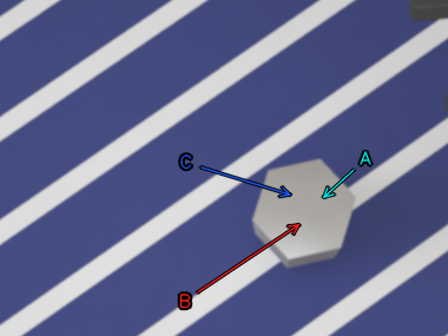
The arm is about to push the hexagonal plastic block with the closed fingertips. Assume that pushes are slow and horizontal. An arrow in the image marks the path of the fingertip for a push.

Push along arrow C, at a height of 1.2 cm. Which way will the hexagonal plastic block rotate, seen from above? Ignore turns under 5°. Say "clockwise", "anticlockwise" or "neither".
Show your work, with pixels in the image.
The push goes from (201, 167) to (289, 194).
In the image, it goes mostly right.
The center of mass is at (302, 216).
The push's line passes above the center of mass.
Pushing right, above the center of mass, turns it clockwise.
Answer: clockwise
